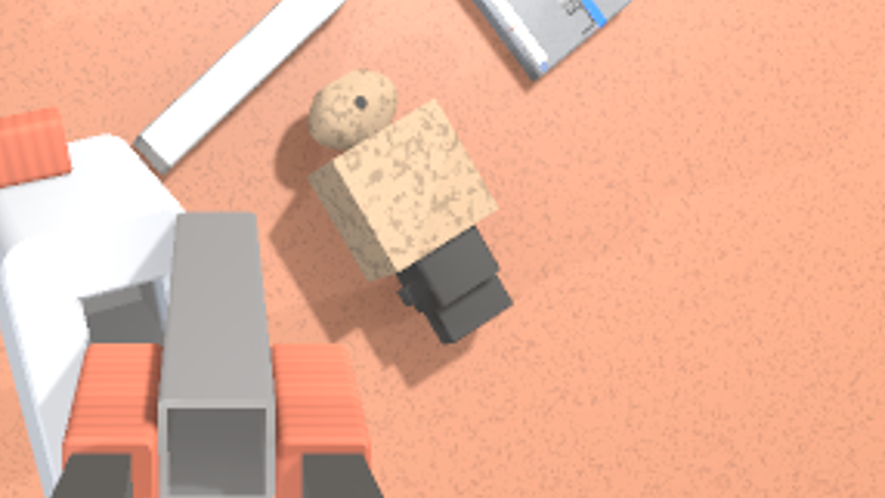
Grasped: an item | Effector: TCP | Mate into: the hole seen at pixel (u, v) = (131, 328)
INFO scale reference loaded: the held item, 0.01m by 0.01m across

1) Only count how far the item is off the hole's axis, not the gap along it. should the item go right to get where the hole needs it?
no

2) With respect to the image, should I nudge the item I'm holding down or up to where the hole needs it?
down

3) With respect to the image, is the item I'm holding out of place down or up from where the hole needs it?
up

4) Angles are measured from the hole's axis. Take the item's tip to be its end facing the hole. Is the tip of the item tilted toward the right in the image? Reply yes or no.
yes

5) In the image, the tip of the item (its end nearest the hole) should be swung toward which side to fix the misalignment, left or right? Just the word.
left

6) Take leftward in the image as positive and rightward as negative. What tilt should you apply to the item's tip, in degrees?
16°

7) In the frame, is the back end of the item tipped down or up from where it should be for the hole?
up

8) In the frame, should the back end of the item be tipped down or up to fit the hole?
down

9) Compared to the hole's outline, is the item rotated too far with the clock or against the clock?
with

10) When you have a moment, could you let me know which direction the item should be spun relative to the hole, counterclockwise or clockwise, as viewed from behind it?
Counterclockwise

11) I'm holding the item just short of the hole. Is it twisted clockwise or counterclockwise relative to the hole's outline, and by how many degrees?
Clockwise, 10 degrees.
